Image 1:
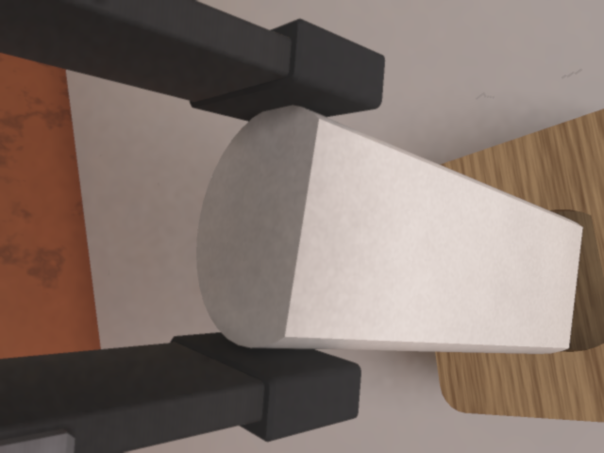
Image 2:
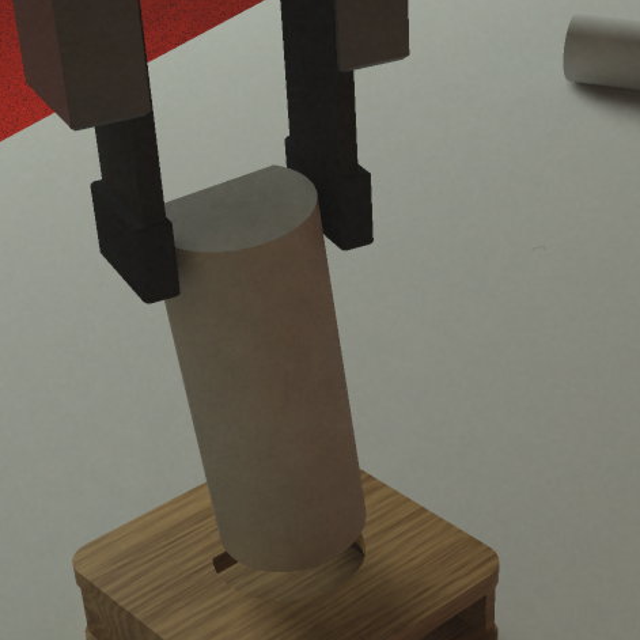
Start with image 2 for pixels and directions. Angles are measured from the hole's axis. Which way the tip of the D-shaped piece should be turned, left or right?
It should be turned to the left.

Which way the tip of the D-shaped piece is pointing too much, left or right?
It points too much to the right.

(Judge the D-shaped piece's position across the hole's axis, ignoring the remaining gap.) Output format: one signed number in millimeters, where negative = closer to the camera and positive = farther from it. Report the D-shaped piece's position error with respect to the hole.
-1

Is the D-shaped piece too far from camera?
No

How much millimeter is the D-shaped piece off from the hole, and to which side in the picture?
1 mm to the right

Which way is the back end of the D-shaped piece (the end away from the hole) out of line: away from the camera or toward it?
Toward it

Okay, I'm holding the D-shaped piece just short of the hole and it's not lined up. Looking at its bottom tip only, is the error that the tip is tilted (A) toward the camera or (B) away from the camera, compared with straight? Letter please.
B

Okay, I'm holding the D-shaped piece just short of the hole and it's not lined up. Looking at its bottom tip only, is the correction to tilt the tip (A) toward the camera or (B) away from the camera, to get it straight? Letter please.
A

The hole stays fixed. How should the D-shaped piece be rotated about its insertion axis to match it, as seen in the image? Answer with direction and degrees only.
counterclockwise 14 degrees

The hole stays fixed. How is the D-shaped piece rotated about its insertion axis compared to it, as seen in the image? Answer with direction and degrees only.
clockwise 14 degrees
